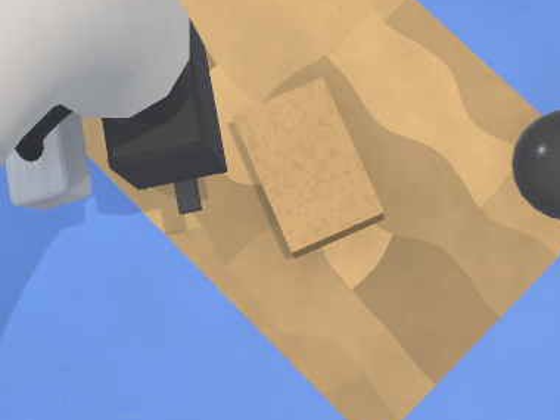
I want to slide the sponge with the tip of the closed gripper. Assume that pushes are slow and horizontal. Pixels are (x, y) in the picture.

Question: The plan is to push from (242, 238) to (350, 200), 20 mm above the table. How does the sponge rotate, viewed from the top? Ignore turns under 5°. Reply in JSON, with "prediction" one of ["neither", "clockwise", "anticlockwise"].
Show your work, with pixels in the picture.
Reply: In the picture, it goes mostly right.
The center of mass is at (309, 168).
The push's line passes below the center of mass.
Pushing right, below the center of mass, turns it counterclockwise.
Answer: {"prediction": "anticlockwise"}
